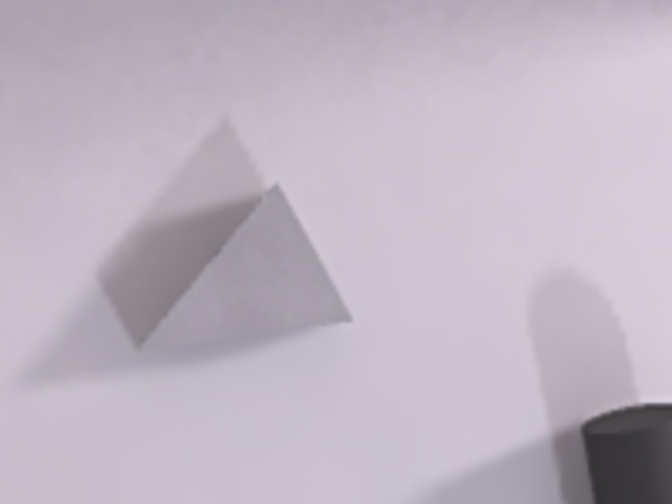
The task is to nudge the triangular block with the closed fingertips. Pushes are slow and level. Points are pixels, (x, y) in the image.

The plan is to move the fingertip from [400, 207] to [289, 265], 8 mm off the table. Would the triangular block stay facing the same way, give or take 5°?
Yes.
